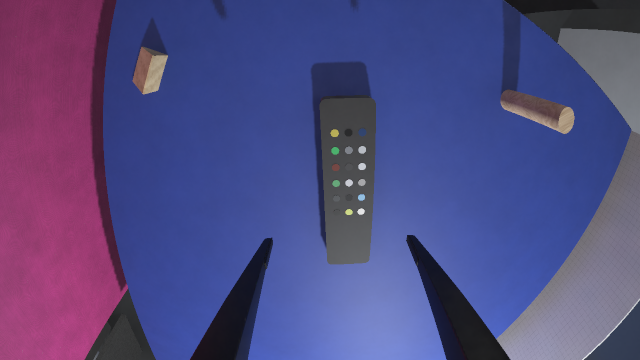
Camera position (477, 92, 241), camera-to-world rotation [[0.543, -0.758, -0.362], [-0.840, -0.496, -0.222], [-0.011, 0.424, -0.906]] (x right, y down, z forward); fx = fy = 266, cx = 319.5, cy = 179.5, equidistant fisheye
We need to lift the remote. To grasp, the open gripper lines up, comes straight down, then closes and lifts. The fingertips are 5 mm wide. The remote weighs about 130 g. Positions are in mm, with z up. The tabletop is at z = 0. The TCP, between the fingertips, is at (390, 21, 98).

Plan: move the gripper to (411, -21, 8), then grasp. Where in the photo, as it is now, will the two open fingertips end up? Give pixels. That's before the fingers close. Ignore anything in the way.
(335, 187) and (425, 186)

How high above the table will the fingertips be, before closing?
8 mm

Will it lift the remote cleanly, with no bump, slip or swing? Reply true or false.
false
